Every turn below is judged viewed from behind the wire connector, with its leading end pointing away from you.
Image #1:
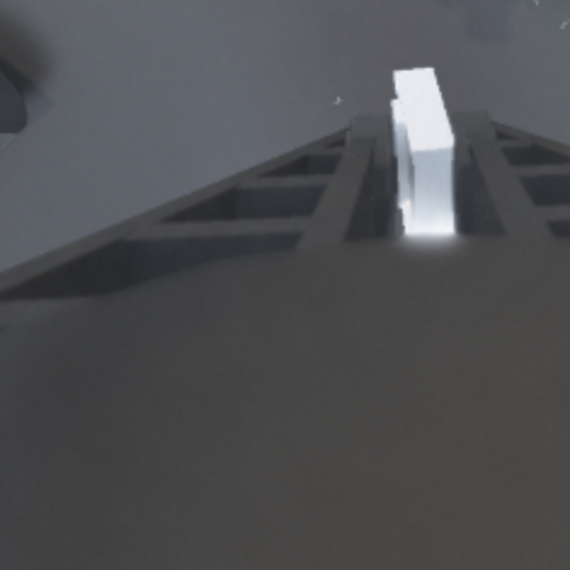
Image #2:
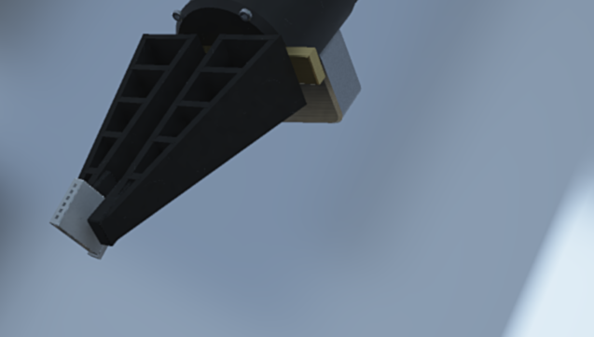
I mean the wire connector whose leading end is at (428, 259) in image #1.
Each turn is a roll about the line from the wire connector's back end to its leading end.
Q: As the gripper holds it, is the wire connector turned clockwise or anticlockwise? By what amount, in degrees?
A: anticlockwise, 7 degrees
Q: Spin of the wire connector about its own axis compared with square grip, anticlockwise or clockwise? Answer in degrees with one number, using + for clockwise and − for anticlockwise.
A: -7
